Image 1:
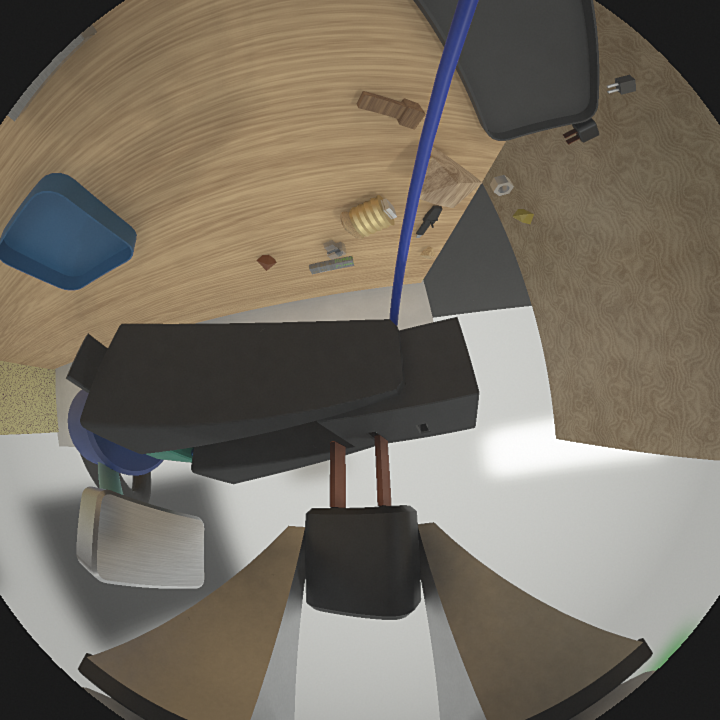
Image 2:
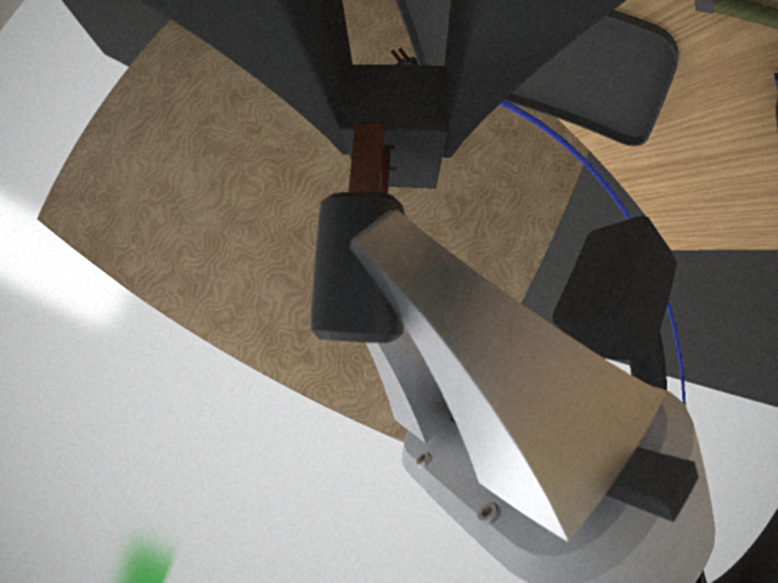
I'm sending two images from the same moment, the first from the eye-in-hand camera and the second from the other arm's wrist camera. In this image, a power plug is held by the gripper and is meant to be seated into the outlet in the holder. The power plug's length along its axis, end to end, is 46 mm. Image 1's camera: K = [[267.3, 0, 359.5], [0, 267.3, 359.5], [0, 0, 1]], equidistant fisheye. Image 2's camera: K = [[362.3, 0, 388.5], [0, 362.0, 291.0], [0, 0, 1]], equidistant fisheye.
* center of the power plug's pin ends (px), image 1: x=358, y=440
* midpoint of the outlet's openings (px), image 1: x=398, y=432
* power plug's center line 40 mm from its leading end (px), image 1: x=362, y=589
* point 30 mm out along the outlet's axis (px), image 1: x=406, y=552
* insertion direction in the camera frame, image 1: [-0.02, -0.83, 0.55]
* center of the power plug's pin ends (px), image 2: x=374, y=138
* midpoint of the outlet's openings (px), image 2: x=382, y=158
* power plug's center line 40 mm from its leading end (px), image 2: x=362, y=312
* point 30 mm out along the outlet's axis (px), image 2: x=375, y=272
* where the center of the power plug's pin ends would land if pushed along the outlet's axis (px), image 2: x=374, y=137
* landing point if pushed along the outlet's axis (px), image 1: x=358, y=440
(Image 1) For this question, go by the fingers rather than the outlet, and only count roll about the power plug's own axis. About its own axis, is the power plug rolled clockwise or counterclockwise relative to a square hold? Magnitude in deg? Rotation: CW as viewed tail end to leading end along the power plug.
counterclockwise, 23.6 degrees
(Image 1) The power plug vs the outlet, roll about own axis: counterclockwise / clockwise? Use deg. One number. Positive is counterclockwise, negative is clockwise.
+3.2
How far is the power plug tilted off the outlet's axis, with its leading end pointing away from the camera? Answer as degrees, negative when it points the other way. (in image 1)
0.0
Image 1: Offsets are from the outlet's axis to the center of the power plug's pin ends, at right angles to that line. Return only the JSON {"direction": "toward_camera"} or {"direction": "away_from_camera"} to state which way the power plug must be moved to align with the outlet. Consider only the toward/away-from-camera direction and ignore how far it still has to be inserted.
{"direction": "toward_camera"}
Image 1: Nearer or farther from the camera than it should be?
farther
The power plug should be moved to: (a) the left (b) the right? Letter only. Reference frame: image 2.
b
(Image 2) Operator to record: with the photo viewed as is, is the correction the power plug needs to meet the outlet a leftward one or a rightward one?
Rightward
